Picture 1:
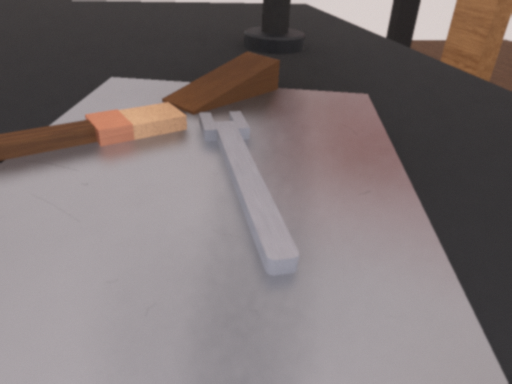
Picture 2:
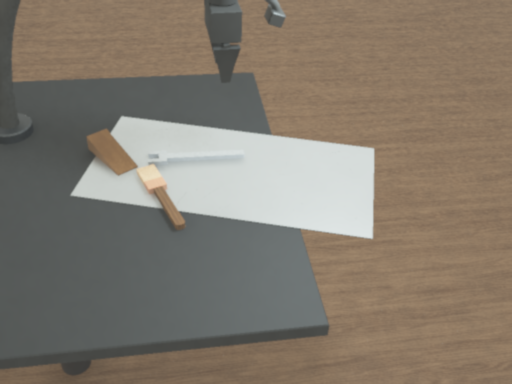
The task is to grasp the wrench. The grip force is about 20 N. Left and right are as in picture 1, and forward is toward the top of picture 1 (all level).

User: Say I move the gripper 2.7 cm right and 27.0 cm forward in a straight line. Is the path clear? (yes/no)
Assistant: yes
